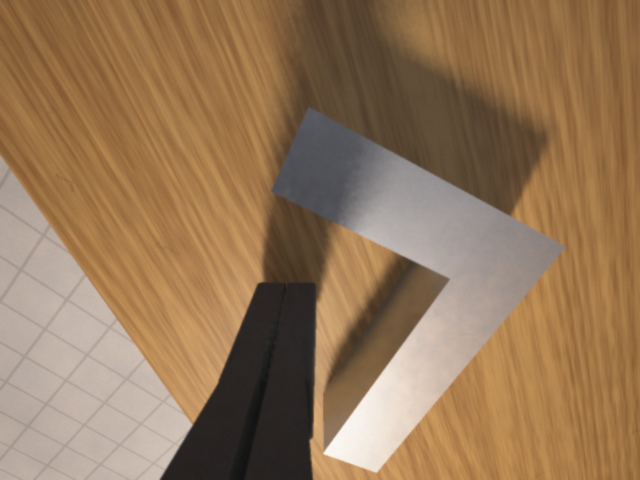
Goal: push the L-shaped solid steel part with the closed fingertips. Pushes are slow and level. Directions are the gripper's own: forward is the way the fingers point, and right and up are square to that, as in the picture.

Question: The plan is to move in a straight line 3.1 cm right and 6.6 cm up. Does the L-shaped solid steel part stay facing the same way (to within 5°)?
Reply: No.

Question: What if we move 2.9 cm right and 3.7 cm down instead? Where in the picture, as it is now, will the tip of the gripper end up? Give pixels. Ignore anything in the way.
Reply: (375, 399)
